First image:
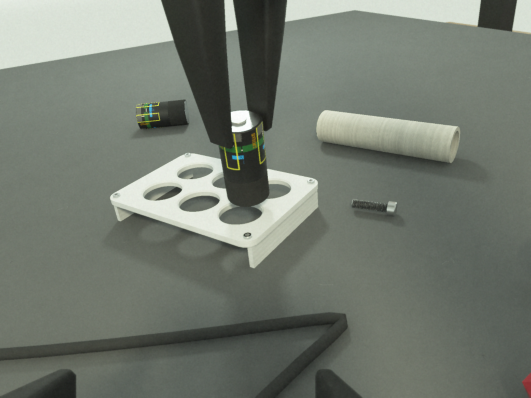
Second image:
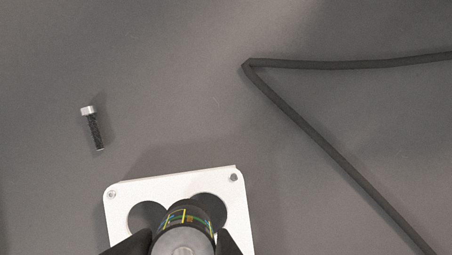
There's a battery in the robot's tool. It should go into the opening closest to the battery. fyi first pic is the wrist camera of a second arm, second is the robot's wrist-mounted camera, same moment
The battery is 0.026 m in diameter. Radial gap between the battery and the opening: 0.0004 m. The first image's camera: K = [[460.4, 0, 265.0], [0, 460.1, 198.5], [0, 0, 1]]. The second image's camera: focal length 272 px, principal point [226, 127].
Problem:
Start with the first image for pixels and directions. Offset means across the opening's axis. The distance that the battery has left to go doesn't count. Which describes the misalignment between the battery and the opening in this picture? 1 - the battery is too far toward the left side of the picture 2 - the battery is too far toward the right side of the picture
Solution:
2

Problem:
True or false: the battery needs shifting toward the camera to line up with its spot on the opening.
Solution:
True

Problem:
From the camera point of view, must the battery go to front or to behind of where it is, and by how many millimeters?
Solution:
To front, 6 mm

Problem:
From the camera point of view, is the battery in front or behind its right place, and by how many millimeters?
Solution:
Behind, 6 mm

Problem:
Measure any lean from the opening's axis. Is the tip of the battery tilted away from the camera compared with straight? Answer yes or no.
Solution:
yes
